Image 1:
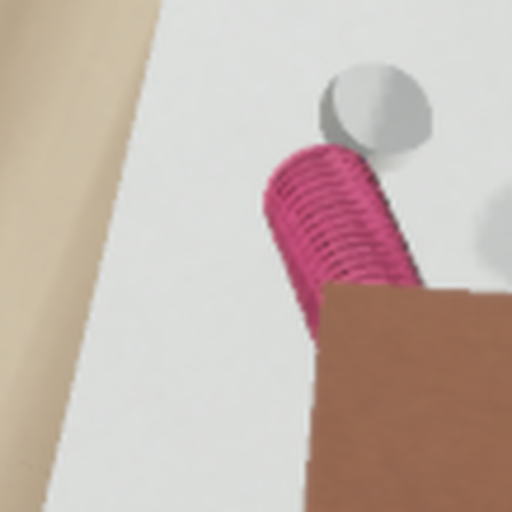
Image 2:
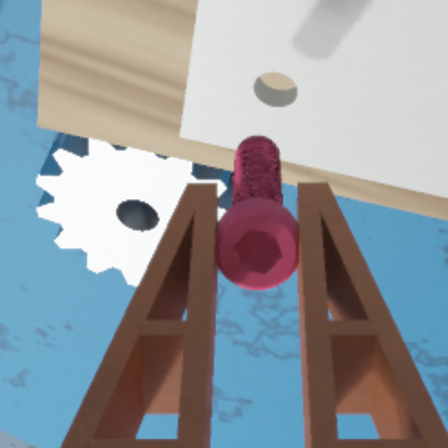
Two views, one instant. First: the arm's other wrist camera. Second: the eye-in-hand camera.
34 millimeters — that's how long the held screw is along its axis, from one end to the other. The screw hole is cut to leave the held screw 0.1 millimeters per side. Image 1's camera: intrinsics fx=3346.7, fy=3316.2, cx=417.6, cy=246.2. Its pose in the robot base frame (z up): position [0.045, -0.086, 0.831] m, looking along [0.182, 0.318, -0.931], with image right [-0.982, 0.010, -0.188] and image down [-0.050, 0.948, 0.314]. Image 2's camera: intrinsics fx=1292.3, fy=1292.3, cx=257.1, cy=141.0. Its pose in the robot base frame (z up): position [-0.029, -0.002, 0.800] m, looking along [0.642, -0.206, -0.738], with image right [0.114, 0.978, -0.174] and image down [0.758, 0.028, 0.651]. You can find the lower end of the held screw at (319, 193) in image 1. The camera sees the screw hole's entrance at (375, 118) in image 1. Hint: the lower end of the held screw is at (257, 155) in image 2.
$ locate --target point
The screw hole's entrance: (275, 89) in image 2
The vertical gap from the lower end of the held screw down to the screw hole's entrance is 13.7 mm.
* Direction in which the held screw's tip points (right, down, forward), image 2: [0.00, -0.29, 0.96]
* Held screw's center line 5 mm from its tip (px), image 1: (340, 242)
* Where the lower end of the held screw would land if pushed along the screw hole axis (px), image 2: (274, 89)
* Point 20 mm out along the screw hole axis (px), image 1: (291, 233)

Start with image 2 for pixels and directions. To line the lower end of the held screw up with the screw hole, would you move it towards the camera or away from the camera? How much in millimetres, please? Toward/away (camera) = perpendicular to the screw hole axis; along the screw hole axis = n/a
0 mm
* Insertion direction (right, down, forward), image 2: [0.17, -0.65, 0.74]
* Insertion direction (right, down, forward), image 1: [0.19, -0.31, 0.93]

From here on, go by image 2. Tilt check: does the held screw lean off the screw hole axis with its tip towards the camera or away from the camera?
Away

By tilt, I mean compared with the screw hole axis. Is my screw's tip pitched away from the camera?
Yes.
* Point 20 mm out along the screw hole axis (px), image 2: (249, 188)

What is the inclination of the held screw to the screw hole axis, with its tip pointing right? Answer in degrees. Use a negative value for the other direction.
-4

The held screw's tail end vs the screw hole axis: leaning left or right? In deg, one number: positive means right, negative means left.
4
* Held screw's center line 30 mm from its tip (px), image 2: (257, 239)
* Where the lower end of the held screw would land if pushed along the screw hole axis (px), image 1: (375, 116)

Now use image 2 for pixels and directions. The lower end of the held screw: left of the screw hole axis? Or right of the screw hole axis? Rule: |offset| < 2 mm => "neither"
neither

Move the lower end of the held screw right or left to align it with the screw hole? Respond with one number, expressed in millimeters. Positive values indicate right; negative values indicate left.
0
